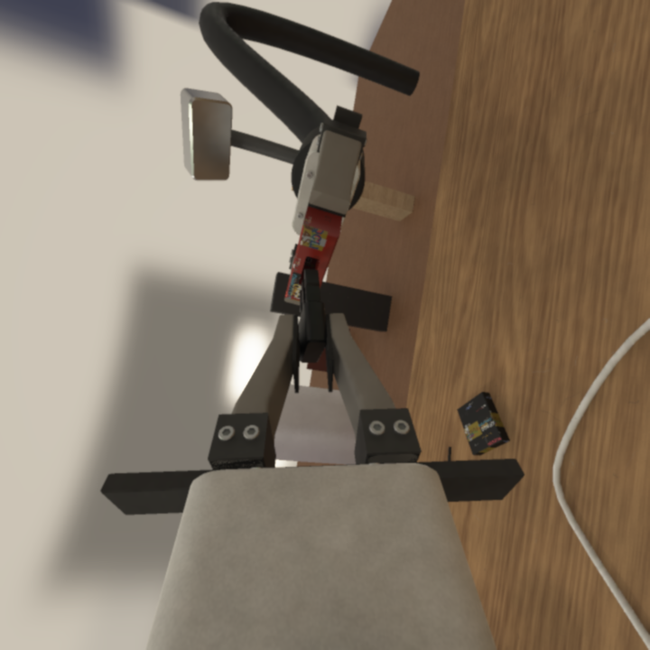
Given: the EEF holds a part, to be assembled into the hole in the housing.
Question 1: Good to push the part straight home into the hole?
Not yet. Tilt the part's back end 13 degrees left and 7 degrees toward the camera, pivoting on its tip. Turn it 3 degrees clockwise, as seen from its back end. Shift the part 0.08 cm left and 0.59 cm away from the camera. Then slide it straight in.
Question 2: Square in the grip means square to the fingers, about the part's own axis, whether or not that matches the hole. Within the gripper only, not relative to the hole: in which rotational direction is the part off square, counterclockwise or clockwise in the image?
Clockwise
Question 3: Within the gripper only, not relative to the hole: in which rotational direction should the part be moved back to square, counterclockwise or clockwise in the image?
Counterclockwise
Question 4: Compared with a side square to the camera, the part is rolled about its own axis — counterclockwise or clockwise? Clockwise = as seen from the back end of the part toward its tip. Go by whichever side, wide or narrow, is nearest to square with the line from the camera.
Clockwise
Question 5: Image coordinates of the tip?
(308, 281)
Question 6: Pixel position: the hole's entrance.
(308, 272)
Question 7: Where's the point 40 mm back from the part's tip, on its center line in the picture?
(312, 344)
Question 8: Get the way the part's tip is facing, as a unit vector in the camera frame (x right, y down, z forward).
[-0.07, -0.89, 0.45]
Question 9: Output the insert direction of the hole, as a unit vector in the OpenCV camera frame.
[0.13, -0.81, 0.57]
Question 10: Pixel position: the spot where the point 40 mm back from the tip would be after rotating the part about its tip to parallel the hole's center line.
(296, 338)
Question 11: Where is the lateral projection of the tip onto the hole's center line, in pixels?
(305, 288)
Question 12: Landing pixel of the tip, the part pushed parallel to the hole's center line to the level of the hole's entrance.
(311, 266)
